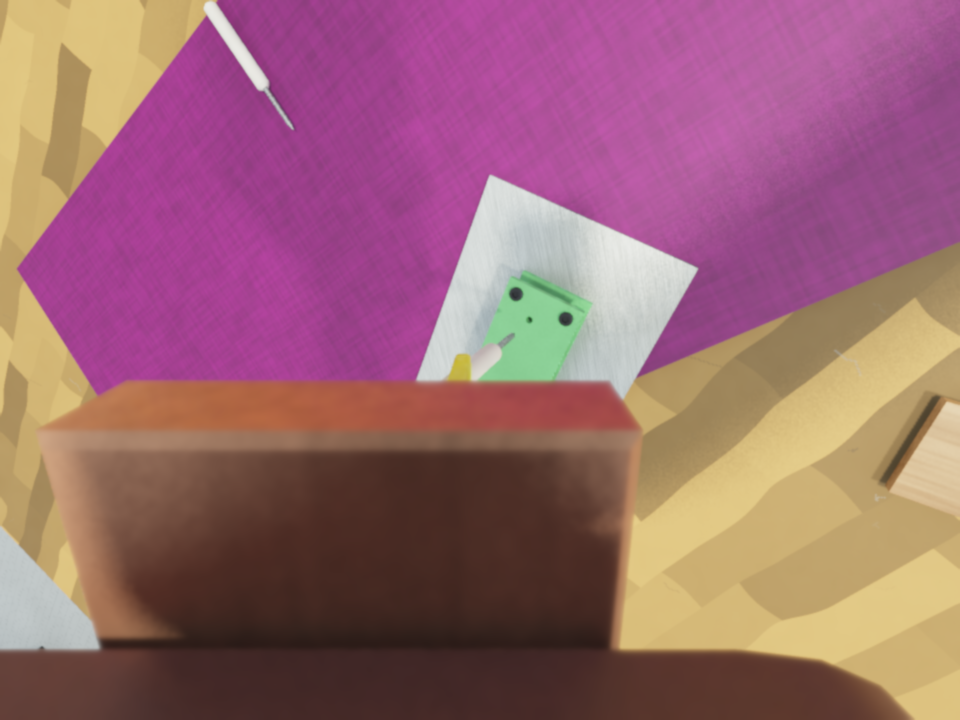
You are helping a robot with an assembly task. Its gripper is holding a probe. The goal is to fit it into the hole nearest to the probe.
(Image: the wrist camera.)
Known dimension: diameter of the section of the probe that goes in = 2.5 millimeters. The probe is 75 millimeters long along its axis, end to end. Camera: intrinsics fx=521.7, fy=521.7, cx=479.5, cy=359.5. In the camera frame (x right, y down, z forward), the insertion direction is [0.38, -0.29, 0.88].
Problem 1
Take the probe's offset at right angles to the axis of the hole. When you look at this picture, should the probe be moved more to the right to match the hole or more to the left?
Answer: left

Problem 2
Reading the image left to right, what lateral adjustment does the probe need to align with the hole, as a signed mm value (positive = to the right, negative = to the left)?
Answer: -1 mm

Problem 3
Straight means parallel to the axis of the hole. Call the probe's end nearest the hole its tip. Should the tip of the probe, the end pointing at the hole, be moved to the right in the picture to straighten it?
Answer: Yes
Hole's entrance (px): (529, 320)
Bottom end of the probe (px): (514, 333)
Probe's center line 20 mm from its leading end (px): (498, 347)
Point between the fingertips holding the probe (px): (463, 380)
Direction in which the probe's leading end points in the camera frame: [0.35, -0.29, 0.89]
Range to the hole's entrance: 22.7 cm
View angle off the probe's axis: 22 degrees
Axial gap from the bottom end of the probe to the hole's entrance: 23 mm
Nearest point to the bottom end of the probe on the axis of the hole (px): (512, 333)
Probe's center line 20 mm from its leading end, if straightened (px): (497, 347)
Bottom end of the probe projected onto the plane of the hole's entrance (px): (531, 320)
